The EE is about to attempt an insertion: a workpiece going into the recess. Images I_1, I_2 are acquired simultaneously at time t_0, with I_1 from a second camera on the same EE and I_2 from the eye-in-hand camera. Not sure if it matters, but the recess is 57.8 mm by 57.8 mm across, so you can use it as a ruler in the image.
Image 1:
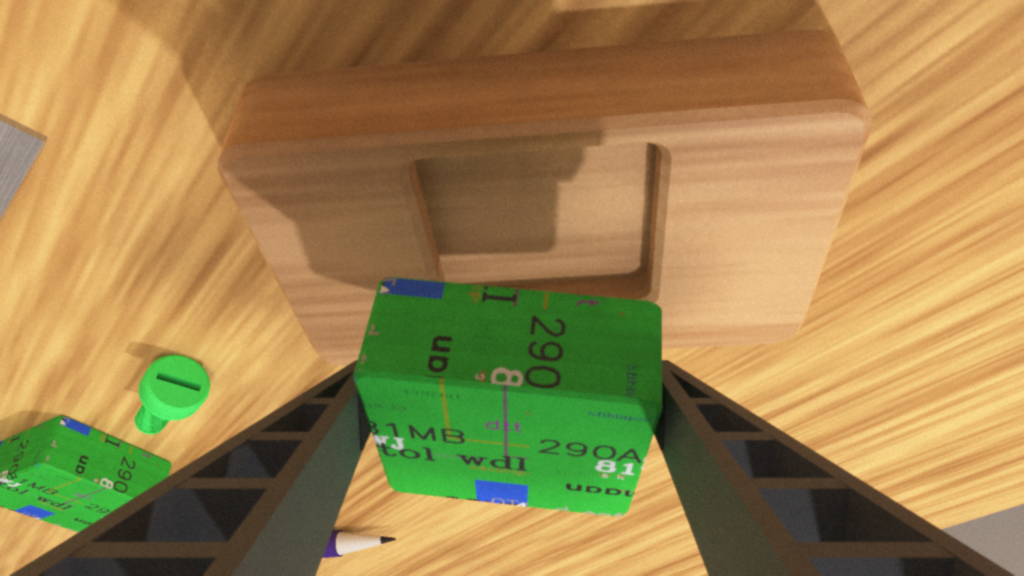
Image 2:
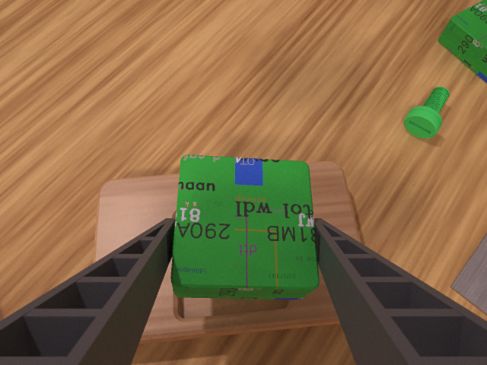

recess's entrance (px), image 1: x=540, y=242
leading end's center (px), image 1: x=518, y=361
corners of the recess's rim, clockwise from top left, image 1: x=404, y=166, x=663, y=147, x=651, y=304, x=446, y=315
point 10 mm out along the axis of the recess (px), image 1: x=541, y=273
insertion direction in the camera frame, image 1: [0.00, -0.79, 0.62]
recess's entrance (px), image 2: x=229, y=256
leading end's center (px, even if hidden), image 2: x=240, y=235
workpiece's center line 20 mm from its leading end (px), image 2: x=245, y=219
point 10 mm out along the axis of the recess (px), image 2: x=229, y=252
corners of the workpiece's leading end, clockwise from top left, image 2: x=184, y=179, x=295, y=185, x=303, y=298, x=174, y=295
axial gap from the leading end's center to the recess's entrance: 34.7 mm
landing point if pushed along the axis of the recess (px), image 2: x=240, y=255
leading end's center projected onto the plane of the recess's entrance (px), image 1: x=517, y=244
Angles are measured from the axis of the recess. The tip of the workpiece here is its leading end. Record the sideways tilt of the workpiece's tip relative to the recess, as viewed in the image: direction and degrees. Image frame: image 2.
Left, 7°
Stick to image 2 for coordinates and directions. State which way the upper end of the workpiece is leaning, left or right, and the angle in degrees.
Right, 7 degrees
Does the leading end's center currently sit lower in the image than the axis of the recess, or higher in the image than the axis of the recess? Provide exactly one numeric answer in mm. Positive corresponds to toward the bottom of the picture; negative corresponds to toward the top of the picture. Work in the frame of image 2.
-1.0
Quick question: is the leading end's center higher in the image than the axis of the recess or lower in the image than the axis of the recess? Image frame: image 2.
higher
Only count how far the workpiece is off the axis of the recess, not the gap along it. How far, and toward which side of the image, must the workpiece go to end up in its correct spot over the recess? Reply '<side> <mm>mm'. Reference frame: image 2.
left 5.9mm
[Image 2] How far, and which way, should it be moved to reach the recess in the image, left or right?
5.9 mm left
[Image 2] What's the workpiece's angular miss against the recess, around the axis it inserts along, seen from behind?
5 degrees clockwise
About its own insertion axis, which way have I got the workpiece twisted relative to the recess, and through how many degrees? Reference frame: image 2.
Clockwise, through 5 degrees.
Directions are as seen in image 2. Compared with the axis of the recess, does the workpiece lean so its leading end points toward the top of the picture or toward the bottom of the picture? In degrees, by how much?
down, 1°
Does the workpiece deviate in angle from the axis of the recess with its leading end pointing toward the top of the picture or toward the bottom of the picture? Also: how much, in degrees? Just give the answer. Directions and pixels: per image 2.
down, 1°
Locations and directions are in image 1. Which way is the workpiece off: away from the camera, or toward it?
away
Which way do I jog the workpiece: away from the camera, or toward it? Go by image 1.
toward
